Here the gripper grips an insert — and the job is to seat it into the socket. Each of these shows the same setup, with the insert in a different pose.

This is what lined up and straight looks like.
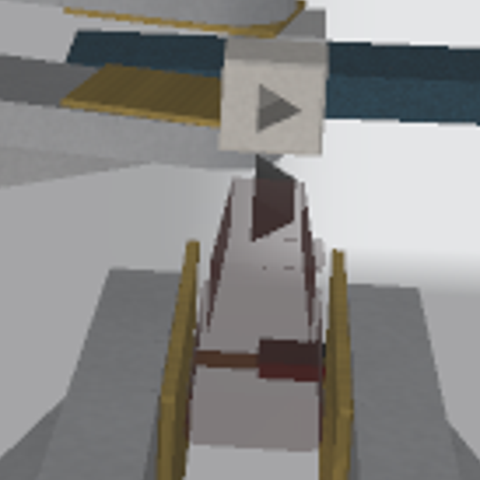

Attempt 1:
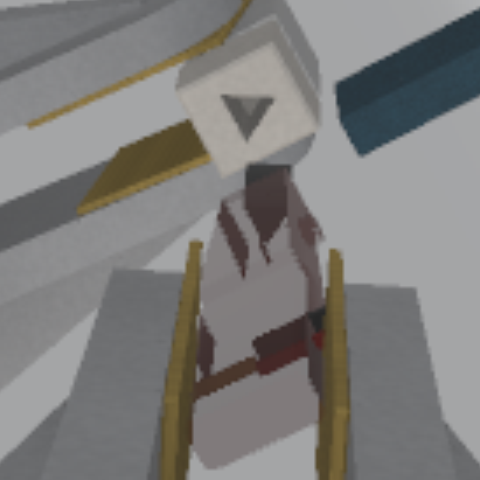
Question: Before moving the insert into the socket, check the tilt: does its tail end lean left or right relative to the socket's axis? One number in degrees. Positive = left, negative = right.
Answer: 0.0
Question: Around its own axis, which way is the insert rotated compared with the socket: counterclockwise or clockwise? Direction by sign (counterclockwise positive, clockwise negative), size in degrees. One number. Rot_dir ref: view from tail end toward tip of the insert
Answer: -0.5

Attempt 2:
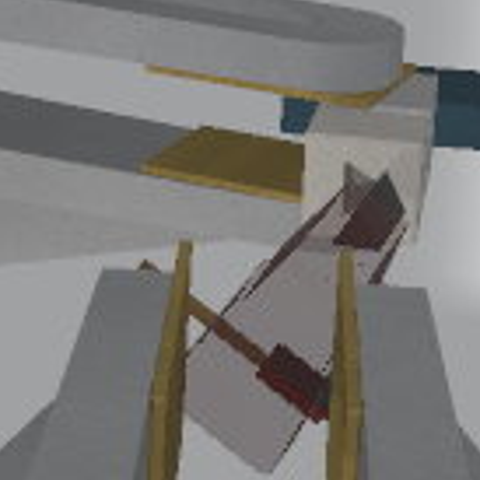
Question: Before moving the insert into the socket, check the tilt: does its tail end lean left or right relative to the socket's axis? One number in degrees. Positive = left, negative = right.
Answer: 7.6
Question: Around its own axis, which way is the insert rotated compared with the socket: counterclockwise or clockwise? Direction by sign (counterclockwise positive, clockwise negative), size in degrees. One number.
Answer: -30.0

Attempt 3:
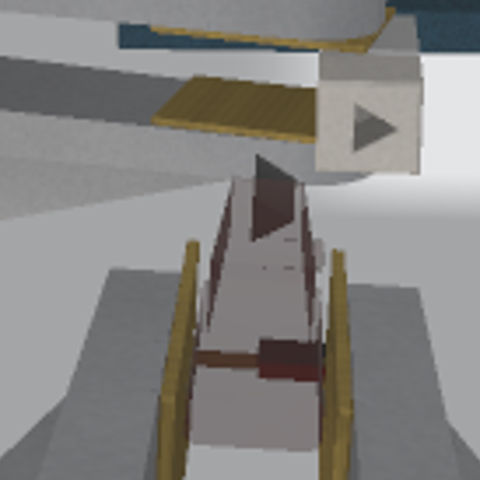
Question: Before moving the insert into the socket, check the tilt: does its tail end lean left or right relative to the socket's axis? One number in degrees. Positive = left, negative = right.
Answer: -1.0
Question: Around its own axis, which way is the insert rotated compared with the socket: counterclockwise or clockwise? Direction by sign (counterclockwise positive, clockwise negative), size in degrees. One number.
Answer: -2.0
